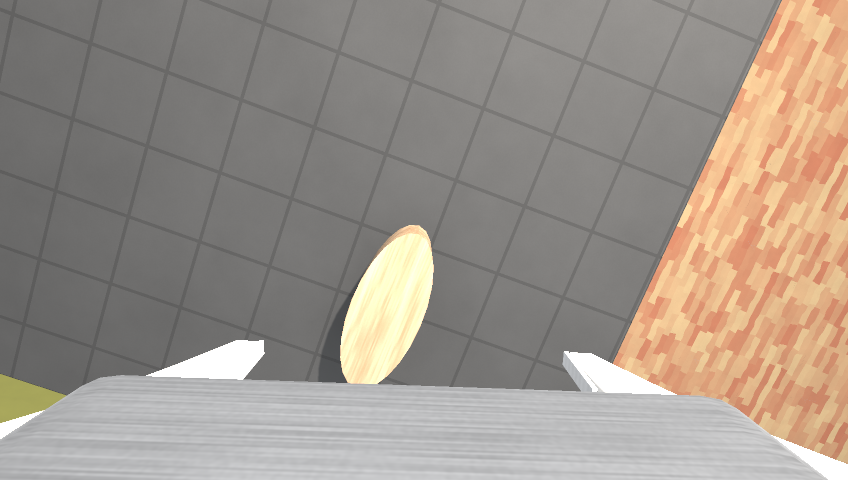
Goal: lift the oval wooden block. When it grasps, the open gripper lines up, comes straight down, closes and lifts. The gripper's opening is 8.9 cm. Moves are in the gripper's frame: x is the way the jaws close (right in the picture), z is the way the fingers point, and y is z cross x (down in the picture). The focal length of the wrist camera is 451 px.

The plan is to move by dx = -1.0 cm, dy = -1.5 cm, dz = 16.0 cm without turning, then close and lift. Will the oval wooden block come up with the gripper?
No.
